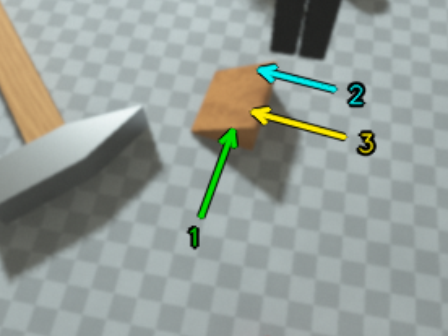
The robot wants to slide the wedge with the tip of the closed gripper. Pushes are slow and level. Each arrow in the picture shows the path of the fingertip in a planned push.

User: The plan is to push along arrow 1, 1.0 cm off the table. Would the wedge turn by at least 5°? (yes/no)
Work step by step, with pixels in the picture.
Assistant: The push goes from (201, 216) to (232, 131).
In the picture, it goes mostly up.
The center of mass is at (241, 104).
The push's line passes through the center of mass.
Pushing up, through the center of mass, slides it with almost no turn.
Answer: no
